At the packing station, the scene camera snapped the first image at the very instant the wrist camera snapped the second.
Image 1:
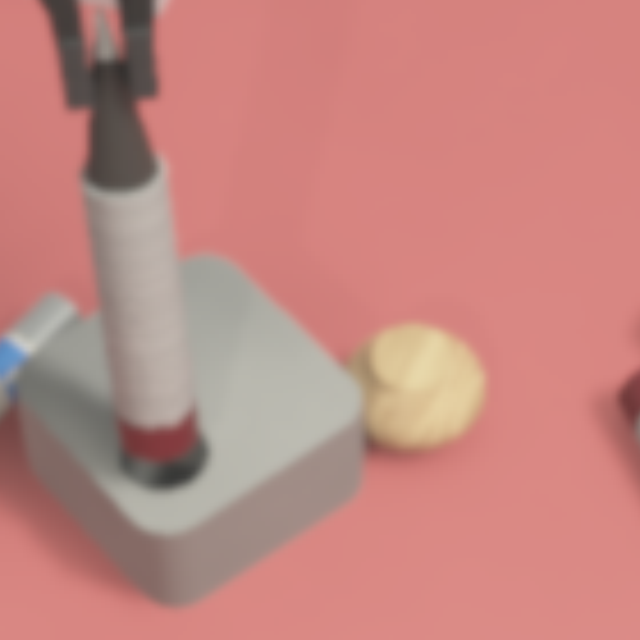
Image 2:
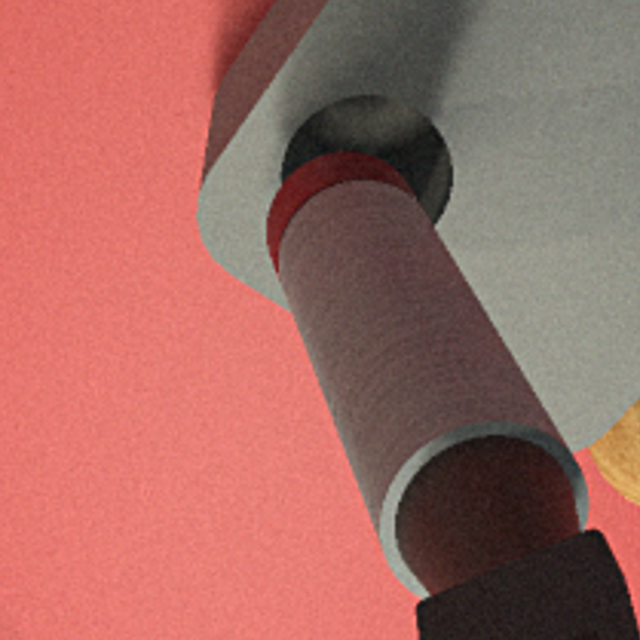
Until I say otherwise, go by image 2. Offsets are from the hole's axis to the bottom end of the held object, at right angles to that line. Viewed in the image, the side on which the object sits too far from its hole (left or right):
Left
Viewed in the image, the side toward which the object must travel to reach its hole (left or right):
Right
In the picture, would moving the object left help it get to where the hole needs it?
No
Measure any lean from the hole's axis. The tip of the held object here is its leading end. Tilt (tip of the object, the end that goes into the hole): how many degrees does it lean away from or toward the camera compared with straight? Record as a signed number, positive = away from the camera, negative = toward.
5°
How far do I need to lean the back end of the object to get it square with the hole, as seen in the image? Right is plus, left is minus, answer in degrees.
-10°
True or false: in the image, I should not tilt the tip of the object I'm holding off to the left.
True
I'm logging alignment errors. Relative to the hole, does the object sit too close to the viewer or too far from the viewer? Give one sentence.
It sits too far from the viewer.
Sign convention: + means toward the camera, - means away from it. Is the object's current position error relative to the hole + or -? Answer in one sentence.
The error is -.
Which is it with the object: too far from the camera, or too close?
Too far from the camera, 1.0 mm.
